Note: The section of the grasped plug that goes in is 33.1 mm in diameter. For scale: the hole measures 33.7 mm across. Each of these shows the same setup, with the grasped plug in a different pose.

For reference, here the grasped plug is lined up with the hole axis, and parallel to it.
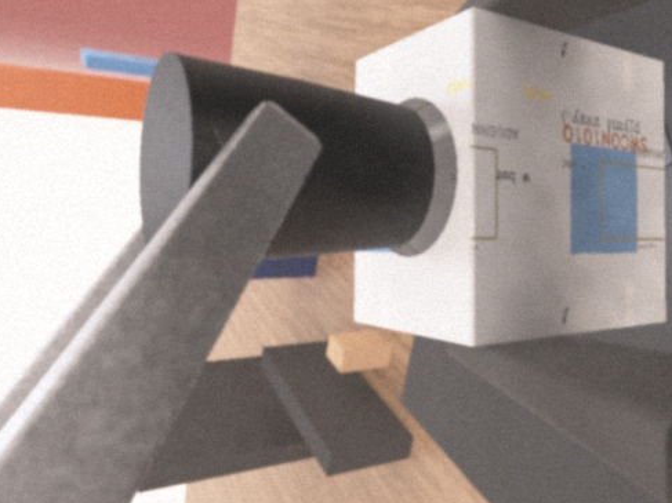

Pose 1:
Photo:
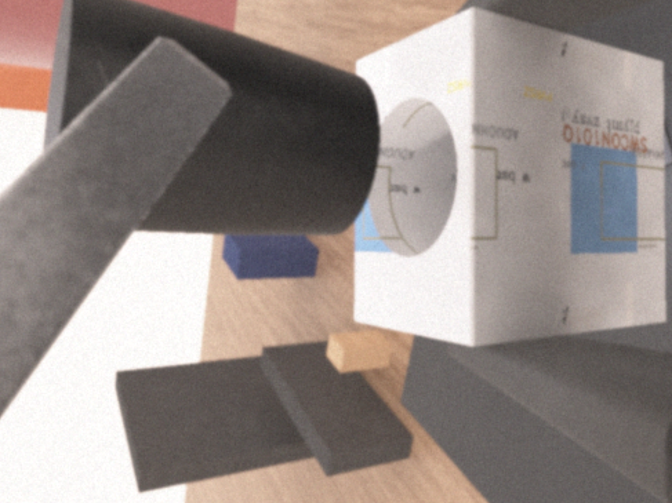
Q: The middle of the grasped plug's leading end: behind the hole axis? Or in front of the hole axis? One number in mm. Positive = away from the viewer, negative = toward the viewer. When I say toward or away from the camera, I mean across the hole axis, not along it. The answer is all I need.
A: -7
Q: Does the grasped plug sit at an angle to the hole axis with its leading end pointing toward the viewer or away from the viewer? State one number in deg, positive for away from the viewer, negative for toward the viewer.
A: -2

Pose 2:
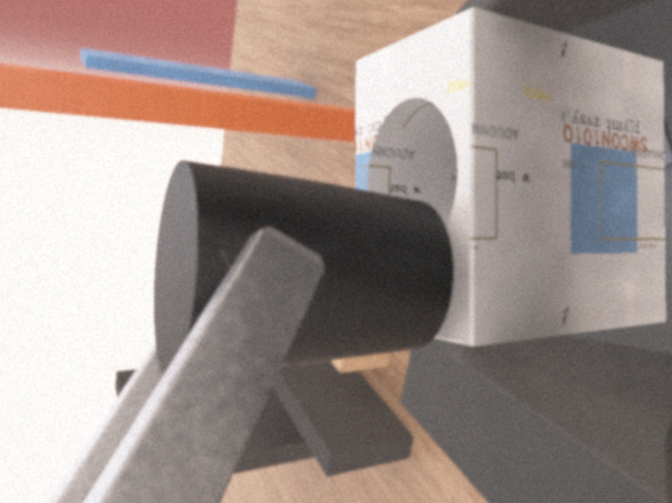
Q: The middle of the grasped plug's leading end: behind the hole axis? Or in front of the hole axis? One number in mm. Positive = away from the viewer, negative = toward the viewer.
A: -6
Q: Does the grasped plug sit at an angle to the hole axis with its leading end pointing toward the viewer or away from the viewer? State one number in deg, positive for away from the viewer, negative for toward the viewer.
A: -4

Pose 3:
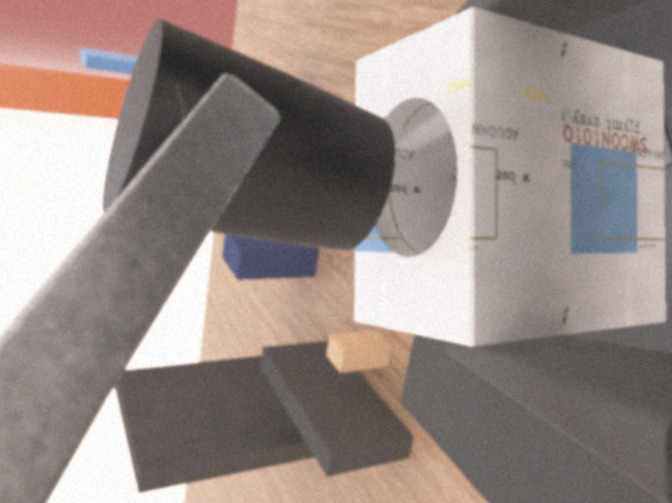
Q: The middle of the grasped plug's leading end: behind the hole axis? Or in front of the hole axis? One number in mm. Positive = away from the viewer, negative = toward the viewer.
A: +7
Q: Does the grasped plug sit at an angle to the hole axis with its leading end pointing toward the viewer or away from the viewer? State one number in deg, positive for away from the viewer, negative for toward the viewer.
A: -3

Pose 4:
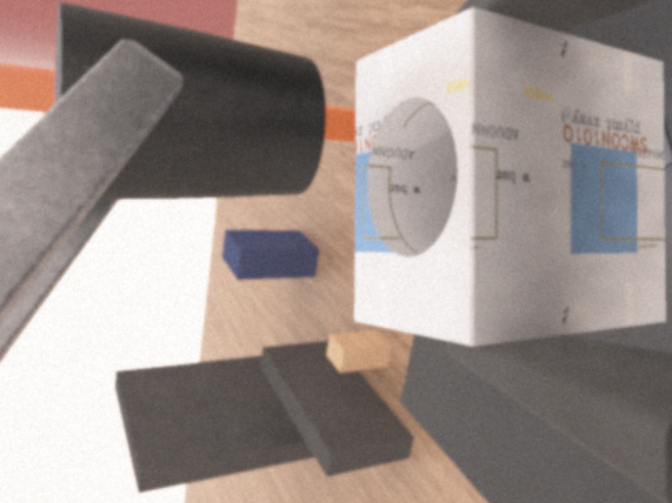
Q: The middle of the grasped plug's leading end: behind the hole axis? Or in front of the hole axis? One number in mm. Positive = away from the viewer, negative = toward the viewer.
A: +19
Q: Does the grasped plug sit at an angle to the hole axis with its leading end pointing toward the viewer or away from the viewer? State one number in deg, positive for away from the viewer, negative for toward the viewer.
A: -4

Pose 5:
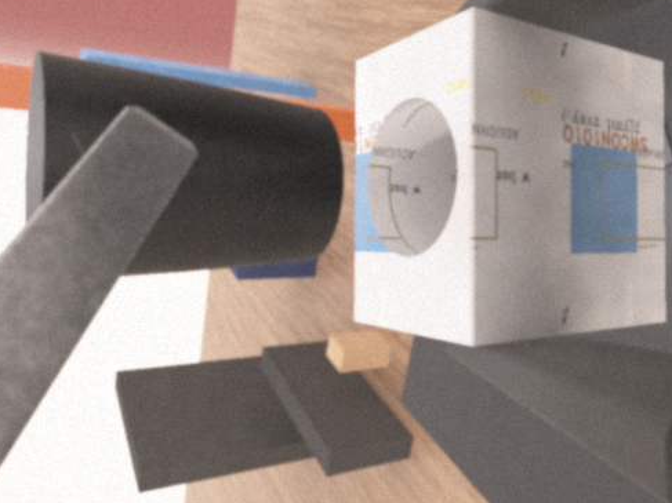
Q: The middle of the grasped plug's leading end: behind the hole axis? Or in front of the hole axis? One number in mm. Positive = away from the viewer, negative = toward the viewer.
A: +3
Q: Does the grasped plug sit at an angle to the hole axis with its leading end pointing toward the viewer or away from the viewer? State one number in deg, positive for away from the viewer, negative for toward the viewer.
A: 0
